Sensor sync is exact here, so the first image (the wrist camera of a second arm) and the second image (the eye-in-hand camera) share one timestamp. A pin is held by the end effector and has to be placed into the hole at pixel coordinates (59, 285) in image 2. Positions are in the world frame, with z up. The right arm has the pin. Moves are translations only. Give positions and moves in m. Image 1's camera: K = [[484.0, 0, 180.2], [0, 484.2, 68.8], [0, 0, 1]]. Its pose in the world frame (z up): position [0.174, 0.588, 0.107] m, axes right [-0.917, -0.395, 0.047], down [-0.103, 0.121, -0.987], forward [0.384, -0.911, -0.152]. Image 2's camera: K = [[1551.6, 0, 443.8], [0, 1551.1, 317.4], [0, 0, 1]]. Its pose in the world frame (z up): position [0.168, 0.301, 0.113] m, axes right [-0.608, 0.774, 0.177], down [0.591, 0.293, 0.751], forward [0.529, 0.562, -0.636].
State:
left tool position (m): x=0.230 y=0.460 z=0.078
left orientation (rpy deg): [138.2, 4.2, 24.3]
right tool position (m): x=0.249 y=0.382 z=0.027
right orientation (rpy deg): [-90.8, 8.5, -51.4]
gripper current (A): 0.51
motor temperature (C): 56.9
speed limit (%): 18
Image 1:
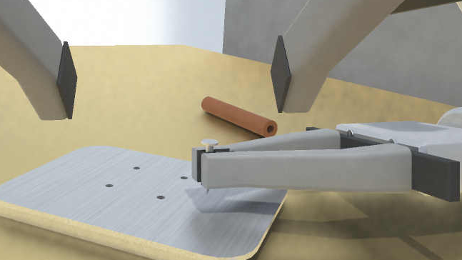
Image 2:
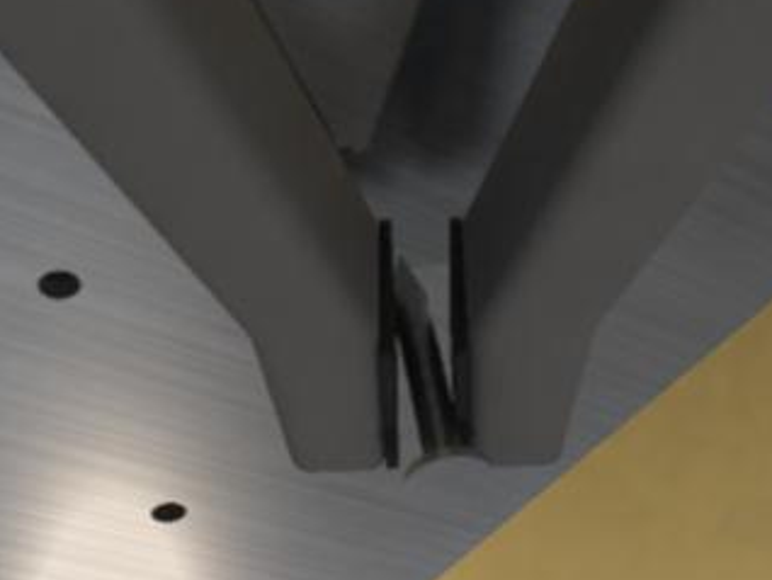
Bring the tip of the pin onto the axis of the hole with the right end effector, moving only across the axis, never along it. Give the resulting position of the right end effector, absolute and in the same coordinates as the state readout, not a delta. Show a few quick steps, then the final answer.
Now at x=0.249 y=0.382 z=0.027
Move by x=0.022 y=-0.024 z=0.000
x: 0.249 + 0.022 = 0.271
y: 0.382 - 0.024 = 0.358
z: 0.027 + 0.000 = 0.027
Final answer: x=0.271 y=0.358 z=0.027

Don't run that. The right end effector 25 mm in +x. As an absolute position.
x=0.274 y=0.382 z=0.027
